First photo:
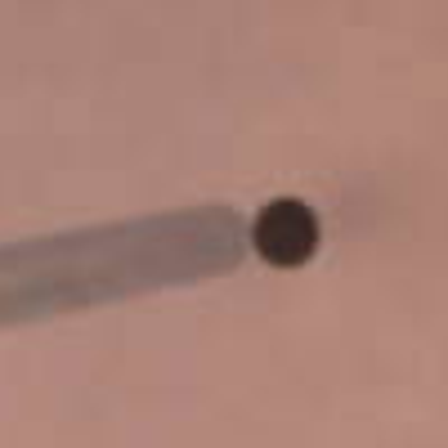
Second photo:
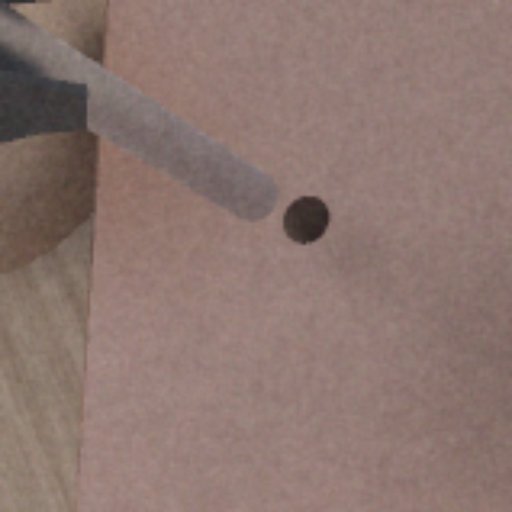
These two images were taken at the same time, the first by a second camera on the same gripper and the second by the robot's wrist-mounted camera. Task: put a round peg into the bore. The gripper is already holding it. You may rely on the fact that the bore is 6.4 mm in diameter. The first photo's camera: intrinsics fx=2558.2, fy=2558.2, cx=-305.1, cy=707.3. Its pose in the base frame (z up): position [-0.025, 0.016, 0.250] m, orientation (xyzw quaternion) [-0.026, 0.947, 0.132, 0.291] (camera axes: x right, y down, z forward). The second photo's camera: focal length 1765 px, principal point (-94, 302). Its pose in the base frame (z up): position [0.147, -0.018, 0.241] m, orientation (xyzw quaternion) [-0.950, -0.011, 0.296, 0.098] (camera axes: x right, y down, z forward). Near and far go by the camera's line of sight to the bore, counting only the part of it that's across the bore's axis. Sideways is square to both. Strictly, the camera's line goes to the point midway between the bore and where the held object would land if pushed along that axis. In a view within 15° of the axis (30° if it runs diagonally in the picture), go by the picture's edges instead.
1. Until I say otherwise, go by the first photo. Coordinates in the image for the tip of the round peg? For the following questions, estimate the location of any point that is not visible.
(219, 237)
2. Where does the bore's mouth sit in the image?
(285, 233)
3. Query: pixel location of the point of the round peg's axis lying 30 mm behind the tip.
(58, 274)
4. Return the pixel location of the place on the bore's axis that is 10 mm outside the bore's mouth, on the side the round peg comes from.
(242, 243)
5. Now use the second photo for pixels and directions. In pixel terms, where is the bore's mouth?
(306, 219)
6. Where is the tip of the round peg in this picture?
(256, 198)
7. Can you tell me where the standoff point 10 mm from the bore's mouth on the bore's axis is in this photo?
(275, 201)
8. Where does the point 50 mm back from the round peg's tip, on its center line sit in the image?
(59, 76)
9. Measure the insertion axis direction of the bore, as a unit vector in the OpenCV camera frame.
[0.56, 0.19, 0.81]
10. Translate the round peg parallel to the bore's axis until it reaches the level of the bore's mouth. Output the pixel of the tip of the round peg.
(304, 227)
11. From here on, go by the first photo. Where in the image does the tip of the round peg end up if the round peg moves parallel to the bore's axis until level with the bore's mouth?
(288, 222)
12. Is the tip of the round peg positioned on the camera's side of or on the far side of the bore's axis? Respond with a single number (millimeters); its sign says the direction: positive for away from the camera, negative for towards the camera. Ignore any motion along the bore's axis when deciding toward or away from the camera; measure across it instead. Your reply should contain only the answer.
0
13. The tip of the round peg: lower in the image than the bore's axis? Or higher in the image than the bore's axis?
higher
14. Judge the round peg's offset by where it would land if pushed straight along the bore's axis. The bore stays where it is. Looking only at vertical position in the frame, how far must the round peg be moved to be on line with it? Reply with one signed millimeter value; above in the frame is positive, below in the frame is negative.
-1 mm
